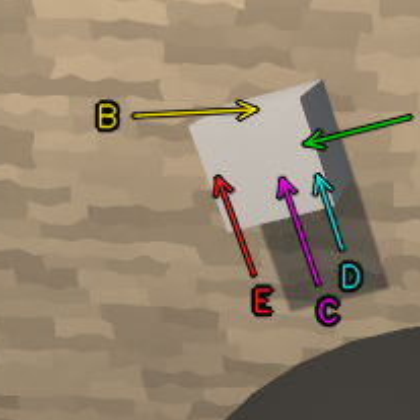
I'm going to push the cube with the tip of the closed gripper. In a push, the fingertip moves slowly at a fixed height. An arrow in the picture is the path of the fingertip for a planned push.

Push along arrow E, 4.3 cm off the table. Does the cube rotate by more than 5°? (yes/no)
yes

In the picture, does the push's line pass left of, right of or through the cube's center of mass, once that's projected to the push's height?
Left of it

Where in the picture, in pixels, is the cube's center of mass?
(277, 152)

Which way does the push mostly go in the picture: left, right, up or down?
up
